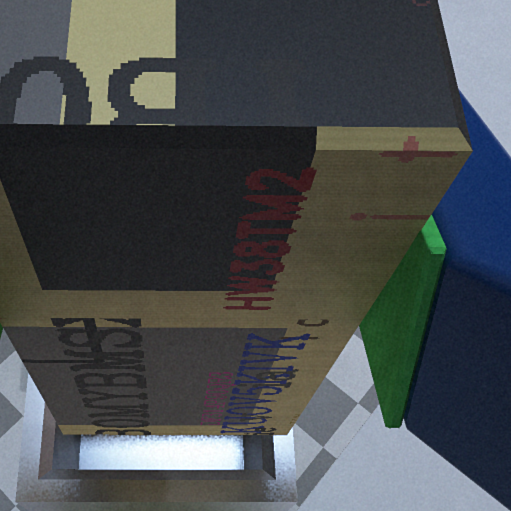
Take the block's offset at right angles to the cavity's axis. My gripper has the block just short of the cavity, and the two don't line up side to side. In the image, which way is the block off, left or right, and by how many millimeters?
Right, 3.2 mm
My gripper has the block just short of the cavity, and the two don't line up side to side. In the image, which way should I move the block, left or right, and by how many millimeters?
Left, 3.2 mm
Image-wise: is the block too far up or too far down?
Too far down
